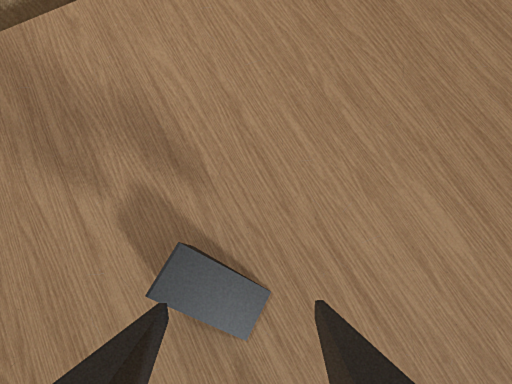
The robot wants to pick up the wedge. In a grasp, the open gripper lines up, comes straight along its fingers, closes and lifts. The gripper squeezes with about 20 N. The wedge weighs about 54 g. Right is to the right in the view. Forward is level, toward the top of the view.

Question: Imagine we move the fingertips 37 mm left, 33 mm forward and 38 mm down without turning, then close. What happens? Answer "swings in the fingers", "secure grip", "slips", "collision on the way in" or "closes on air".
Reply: slips

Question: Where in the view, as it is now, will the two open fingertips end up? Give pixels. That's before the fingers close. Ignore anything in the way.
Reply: (137, 250) and (248, 248)
